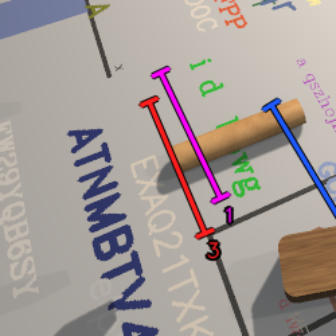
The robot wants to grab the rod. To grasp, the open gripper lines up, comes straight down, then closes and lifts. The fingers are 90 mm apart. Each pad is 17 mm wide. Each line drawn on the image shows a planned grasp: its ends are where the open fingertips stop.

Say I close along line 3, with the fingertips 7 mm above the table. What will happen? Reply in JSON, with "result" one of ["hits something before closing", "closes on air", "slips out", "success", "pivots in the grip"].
{"result": "success"}
